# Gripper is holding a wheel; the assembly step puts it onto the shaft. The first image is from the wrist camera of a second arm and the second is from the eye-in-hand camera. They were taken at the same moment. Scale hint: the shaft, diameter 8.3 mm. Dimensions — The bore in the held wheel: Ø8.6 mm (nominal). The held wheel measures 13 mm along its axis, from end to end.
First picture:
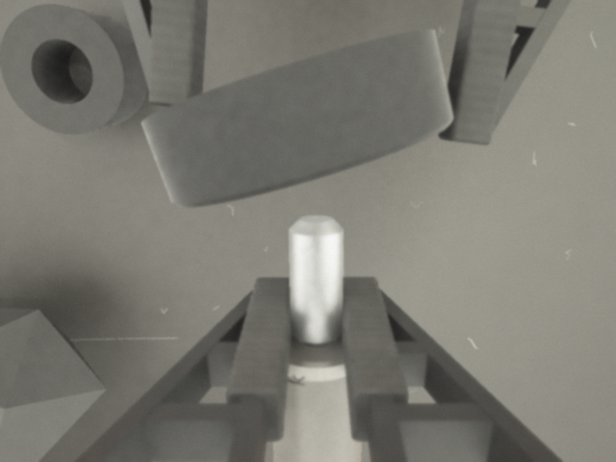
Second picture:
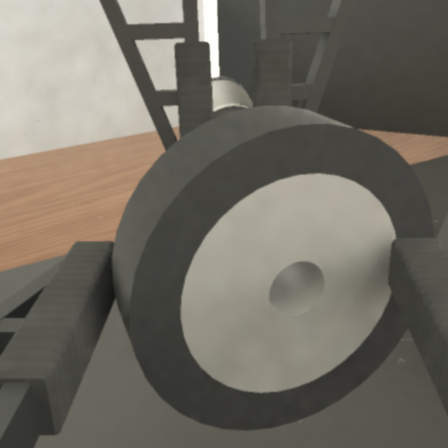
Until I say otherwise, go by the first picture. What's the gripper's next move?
Tilt the wheel's tail end 16° right, pivoting on its leading end. Move the wheel 1 mm right and 10 mm towards the camera. Then guide it straight on.
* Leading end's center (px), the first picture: (310, 160)
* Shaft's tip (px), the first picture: (315, 218)
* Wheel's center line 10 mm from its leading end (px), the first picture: (293, 101)
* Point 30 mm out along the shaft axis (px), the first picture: (314, 2)
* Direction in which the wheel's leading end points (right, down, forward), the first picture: [0.29, 0.93, 0.24]
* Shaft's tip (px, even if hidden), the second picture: (245, 177)
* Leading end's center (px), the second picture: (258, 249)
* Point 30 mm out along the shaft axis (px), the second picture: (277, 265)
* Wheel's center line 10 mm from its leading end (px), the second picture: (286, 278)
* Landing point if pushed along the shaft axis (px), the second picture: (251, 228)
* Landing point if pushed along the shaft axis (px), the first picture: (310, 206)
